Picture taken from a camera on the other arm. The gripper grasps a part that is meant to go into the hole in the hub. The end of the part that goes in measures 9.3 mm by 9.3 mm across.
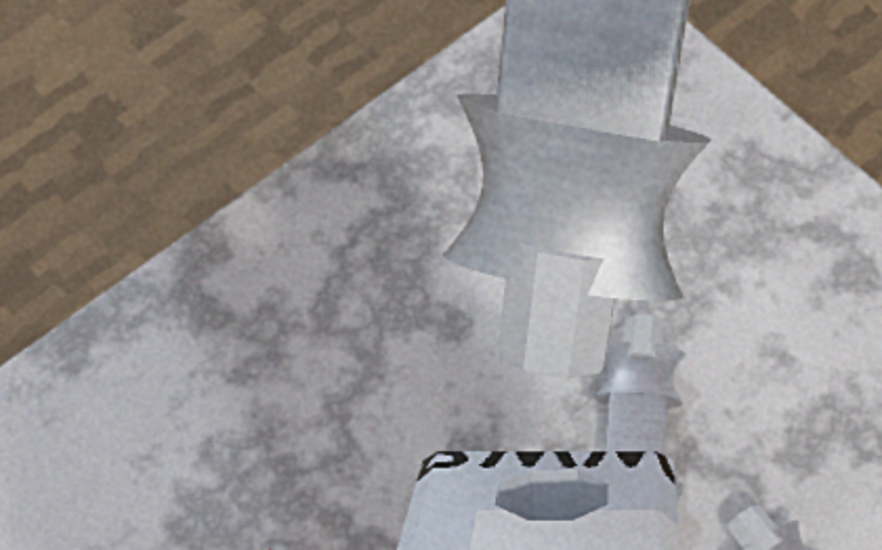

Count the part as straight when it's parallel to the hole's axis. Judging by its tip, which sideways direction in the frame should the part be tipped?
Right
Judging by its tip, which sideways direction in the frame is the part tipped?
Left
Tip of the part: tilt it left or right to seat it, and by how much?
Right by 9°
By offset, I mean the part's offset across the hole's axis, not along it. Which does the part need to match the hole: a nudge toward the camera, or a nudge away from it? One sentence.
It needs a nudge toward the camera.
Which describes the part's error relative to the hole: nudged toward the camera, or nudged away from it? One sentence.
It's nudged away from the camera.
